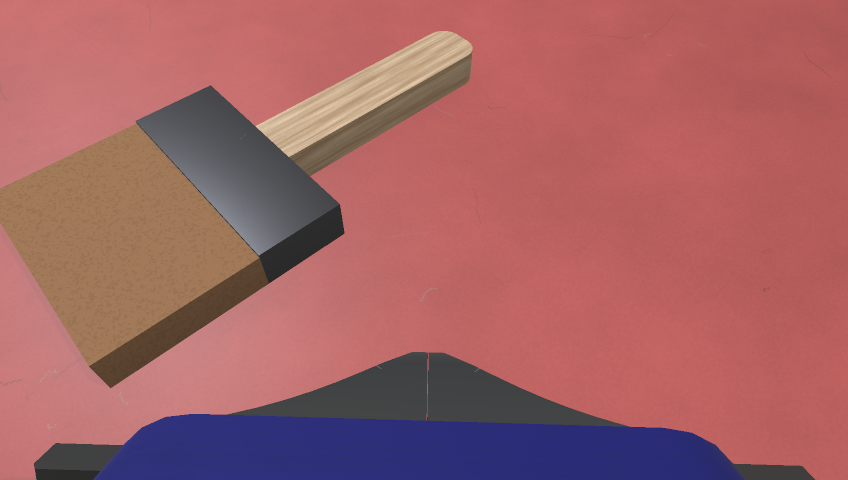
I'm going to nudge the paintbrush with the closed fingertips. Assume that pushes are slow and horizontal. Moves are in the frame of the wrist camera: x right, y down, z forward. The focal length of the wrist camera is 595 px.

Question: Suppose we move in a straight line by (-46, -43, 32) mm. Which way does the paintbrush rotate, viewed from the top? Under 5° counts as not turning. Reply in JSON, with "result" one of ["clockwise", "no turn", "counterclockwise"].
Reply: {"result": "no turn"}

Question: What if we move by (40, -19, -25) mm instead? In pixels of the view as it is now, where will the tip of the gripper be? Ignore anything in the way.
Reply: (637, 286)

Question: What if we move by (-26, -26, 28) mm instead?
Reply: (334, 246)

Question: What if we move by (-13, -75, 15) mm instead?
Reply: (376, 58)
